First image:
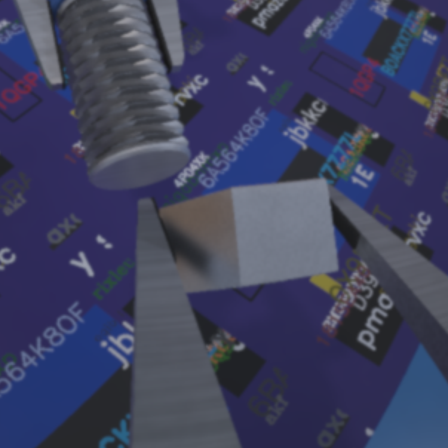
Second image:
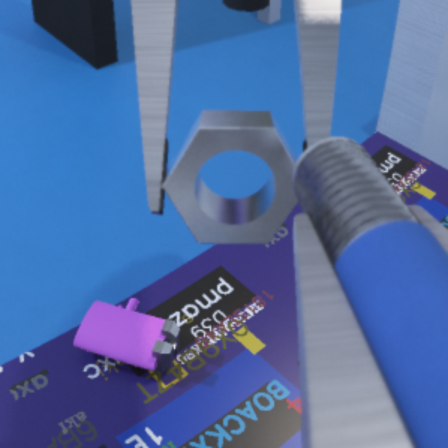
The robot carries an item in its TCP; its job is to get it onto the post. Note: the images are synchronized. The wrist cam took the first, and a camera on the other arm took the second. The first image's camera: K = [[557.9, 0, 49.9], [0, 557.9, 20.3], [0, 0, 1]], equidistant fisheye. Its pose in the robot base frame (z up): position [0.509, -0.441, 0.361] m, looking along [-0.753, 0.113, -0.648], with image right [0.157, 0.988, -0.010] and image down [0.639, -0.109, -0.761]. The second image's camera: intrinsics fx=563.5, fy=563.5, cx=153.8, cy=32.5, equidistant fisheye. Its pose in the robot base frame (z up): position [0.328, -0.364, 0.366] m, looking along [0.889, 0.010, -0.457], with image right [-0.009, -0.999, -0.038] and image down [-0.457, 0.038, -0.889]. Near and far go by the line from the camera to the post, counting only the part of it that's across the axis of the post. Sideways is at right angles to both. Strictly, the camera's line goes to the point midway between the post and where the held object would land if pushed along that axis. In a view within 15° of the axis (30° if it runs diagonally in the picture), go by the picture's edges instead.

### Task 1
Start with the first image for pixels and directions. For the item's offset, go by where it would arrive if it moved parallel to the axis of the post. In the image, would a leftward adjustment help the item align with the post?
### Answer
Yes
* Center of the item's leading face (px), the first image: x=248, y=200
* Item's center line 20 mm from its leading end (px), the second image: x=235, y=165

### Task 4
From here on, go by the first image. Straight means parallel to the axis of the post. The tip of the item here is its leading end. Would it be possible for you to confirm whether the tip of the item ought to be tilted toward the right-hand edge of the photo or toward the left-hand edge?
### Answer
It ought to be tilted toward the left-hand edge.

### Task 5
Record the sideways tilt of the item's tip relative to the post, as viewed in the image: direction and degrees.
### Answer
Right, 10°
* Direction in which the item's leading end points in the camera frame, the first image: [-0.02, -0.87, 0.49]

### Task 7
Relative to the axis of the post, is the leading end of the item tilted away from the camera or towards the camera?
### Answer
Towards

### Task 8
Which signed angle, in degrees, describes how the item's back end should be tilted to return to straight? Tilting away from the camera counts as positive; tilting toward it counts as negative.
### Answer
-5°

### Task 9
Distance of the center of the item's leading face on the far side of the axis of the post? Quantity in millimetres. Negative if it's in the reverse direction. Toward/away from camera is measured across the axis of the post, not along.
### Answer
+17.2

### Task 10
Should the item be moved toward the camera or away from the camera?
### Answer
toward the camera
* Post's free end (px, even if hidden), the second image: x=330, y=172
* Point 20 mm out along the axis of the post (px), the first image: x=162, y=257
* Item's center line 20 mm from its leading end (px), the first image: x=257, y=282
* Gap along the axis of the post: 9.5 mm
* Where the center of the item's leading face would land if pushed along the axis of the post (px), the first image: x=237, y=165
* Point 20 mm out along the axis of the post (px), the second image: x=312, y=142
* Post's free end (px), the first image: x=141, y=171
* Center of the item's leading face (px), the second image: x=235, y=188
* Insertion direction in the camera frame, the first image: [-0.16, -0.79, 0.59]
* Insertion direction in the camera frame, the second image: [0.00, 0.25, -0.97]
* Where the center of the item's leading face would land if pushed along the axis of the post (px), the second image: x=239, y=205
